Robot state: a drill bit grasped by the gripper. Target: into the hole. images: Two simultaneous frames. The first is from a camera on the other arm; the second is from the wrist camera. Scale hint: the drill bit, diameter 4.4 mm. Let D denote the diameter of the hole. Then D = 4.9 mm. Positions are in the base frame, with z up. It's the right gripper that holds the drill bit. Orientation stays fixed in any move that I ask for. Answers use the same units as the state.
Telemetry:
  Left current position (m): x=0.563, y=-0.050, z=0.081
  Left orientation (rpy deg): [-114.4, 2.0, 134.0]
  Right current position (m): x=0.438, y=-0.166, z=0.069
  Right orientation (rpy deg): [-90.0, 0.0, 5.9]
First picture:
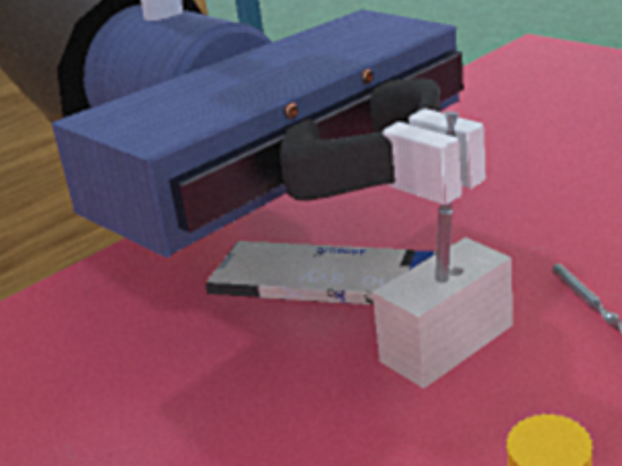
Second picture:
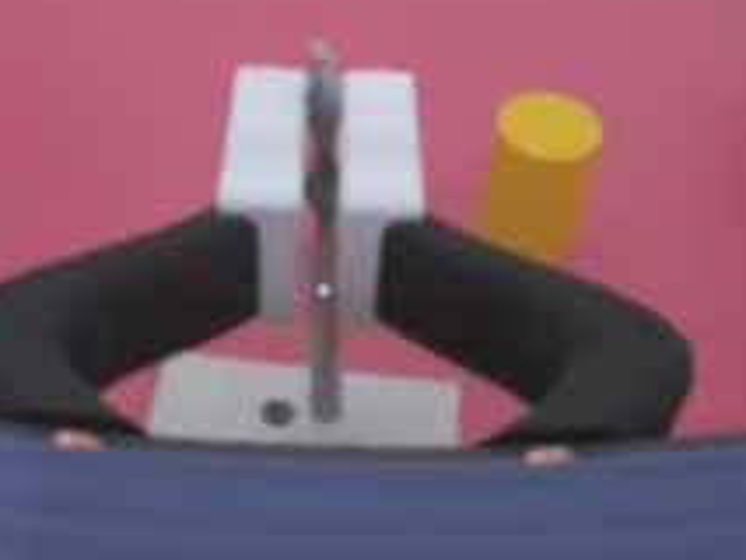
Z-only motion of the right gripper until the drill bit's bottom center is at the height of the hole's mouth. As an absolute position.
x=0.438, y=-0.166, z=0.069

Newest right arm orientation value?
[-90.0, 0.0, 5.9]

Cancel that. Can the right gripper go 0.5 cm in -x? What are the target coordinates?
x=0.433, y=-0.166, z=0.069
